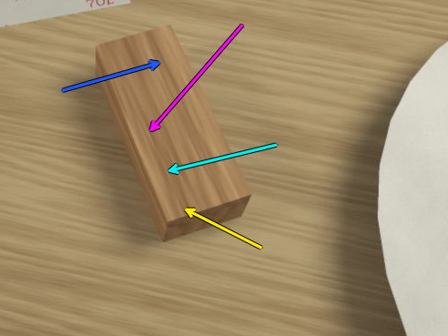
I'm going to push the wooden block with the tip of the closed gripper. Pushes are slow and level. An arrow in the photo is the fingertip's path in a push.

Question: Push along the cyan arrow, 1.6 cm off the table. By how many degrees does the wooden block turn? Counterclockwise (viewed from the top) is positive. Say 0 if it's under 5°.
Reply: -32
